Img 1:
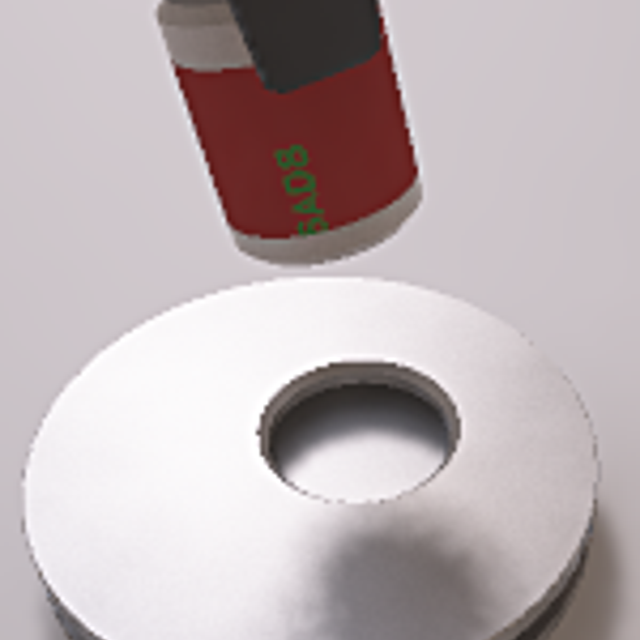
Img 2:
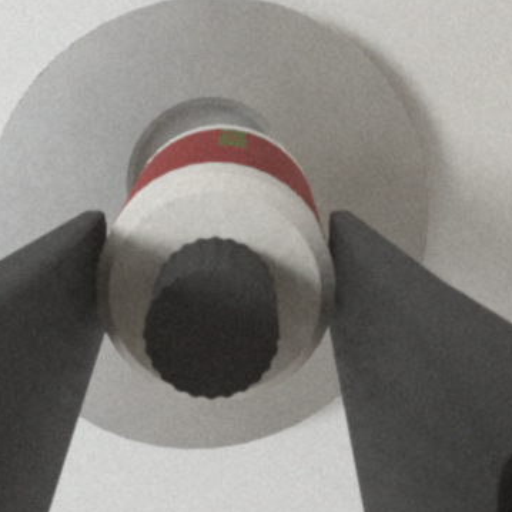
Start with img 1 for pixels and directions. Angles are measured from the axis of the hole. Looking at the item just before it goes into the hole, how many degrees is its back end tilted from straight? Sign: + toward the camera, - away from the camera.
-12°
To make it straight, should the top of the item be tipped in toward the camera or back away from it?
It should be tipped 12 degrees in toward the camera.
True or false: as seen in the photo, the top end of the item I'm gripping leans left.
True
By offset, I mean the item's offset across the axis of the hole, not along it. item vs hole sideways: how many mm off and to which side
1.8 mm, left
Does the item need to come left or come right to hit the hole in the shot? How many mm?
Right, 1.8 mm
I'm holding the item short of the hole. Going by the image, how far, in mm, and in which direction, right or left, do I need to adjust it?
1.8 mm, right
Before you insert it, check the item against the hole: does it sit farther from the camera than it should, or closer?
Farther
